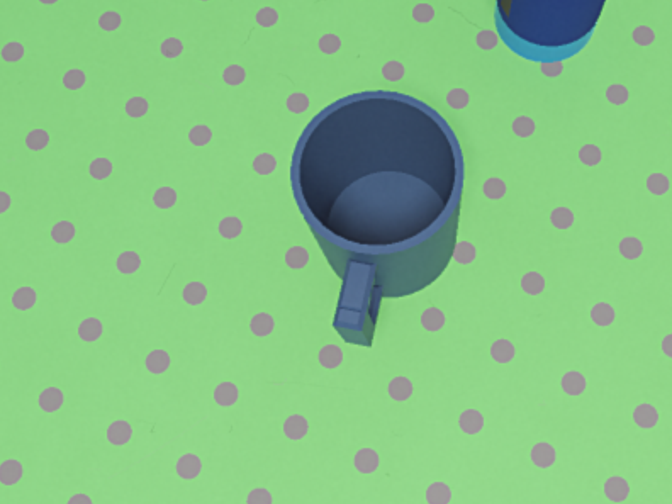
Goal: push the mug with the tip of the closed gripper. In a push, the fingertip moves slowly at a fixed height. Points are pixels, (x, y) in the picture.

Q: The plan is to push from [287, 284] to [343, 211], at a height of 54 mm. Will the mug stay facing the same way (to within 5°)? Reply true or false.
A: false
